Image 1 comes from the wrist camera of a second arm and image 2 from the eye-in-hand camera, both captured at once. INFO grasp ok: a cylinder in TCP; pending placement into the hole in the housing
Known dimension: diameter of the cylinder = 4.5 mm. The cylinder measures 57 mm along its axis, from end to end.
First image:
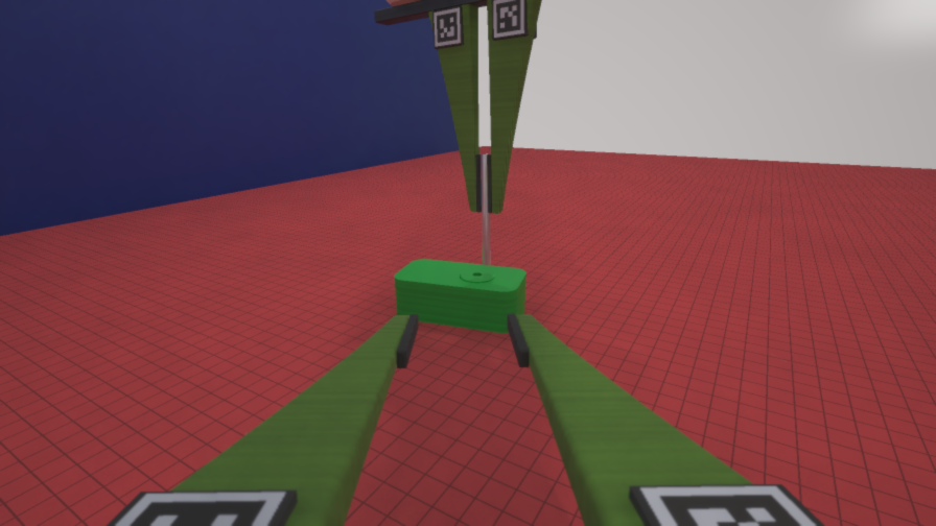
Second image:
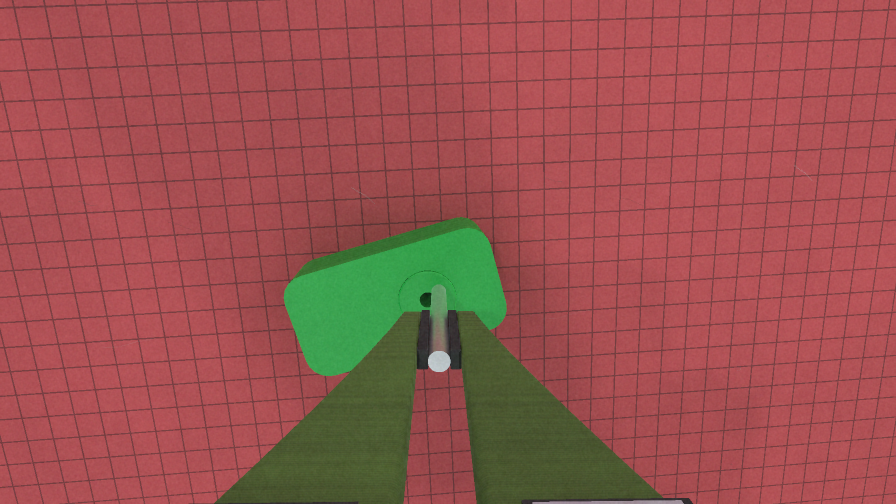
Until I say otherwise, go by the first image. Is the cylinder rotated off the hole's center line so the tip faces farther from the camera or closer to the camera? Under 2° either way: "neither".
closer

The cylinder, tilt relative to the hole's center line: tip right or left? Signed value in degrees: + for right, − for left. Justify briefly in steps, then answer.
Tip at [486, 264]
50 mm back along its center line: [485, 169]
If it were straight, that would be at [487, 170]
The difference has a component of 1.9 px left
At about 1.99 px/mm, that's 1.9 / 1.99 = 1.0 mm
Its rear end leans asin(1.0 / 50) = 1° that way, so its tip points right
So: 1

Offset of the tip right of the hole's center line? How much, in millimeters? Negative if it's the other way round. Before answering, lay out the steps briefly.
Tip at [486, 264], hole at [477, 274]
Gap along the axis ≈ 5.1 mm
Pushed straight in, it lands at [486, 273]
Its miss has a component of 9.4 px right
Scale that way ≈ 1.87 px/mm
Offset = 9.4 / 1.87 = 5.0 mm
So: 5.0

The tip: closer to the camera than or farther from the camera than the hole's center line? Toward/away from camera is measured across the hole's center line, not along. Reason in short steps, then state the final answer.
The first image: tip at [486, 264], hole at [477, 274]
The second image: tip at [438, 291], hole at [427, 299]
Let g be the gap along the axis, d the offset away from the first image's camera, and s the offset to the right in the first image
s ≈ 5.1 mm
In the first image it looks 5.4 mm out along the axis: 0.93 g + 0.36 d = 5.4
In the second image it looks -2.2 mm out along the axis: 0.31 g - 0.85 d - 0.43 s = -2.2
Solving: g = 5.1 mm, d = 1.9 mm
So: farther

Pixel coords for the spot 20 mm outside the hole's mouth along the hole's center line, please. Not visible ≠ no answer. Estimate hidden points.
[477, 238]

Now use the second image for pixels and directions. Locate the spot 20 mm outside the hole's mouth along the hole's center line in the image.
[430, 321]

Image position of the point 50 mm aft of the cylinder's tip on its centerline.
[439, 348]

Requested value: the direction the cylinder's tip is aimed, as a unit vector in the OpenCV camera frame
[-0.01, -0.17, 0.98]

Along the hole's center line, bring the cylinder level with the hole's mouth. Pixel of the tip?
[437, 286]

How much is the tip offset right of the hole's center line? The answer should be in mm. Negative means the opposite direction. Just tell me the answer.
3.8

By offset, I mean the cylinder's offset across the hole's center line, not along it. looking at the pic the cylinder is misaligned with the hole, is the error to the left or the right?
to the right

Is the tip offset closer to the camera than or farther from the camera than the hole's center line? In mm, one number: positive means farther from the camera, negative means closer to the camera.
-3.8

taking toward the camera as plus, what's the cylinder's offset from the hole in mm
+3.8 mm
